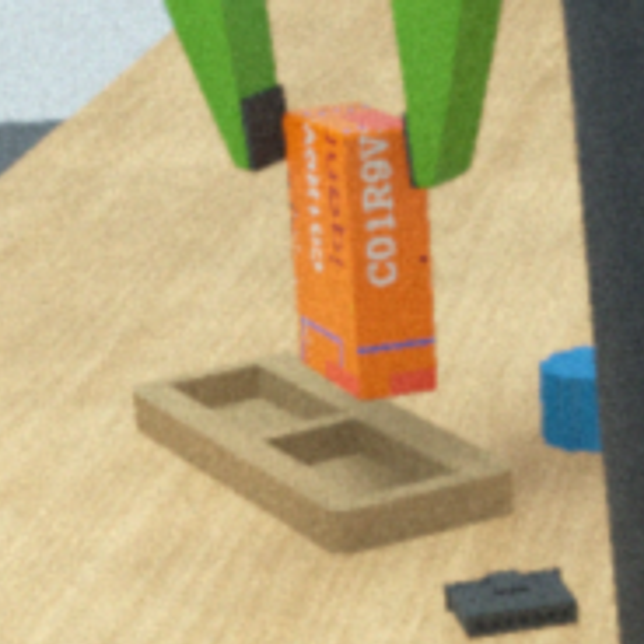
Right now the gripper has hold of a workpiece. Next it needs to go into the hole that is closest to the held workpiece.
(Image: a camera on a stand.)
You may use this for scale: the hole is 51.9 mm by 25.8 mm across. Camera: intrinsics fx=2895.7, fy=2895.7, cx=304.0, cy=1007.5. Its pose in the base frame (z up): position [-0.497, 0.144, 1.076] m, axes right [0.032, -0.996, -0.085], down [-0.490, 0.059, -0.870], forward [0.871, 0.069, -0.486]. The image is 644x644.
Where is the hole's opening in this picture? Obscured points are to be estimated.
(357,456)
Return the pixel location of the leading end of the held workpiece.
(367,377)
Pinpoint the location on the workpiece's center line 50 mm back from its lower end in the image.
(354,159)
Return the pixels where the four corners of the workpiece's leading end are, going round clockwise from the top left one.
(304,364), (372,354), (433,391), (362,401)
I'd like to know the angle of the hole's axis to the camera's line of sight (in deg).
72°
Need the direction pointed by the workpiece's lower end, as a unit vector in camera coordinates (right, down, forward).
[0.07, 0.90, 0.43]
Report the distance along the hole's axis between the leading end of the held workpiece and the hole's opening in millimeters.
16.0 mm
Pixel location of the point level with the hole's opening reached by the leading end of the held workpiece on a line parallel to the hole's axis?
(372,443)
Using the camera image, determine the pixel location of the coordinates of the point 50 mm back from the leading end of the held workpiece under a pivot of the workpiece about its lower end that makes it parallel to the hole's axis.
(351,162)
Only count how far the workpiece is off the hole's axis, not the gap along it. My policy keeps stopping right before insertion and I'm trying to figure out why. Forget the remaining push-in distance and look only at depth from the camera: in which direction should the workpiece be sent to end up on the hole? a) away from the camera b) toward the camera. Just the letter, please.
b
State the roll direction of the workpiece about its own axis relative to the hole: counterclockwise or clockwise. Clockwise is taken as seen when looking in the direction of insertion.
Clockwise
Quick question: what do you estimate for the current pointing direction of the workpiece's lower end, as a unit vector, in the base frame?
[-0.07, 0.01, -1.00]
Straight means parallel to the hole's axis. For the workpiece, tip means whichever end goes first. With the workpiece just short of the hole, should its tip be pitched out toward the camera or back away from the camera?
Back away from the camera
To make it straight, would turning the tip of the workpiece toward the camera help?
No
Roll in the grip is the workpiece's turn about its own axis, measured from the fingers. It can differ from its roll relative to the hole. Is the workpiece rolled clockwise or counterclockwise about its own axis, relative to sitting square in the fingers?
Clockwise
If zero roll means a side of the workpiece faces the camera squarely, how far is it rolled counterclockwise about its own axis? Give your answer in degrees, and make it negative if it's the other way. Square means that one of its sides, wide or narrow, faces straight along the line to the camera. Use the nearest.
18
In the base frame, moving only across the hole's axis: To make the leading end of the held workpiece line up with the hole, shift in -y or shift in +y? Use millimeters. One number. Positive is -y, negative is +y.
-3.5
